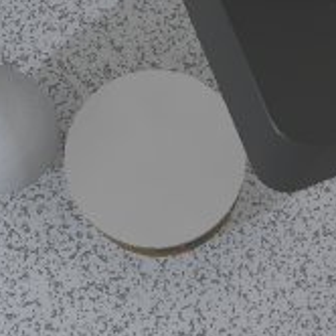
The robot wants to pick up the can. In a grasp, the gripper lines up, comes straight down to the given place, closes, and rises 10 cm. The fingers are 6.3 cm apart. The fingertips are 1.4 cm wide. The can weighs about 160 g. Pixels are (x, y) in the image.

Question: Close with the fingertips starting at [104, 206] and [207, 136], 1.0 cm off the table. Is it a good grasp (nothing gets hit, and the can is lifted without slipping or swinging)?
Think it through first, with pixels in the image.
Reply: Way in: a finger hits the can at [93, 210].
Answer: No
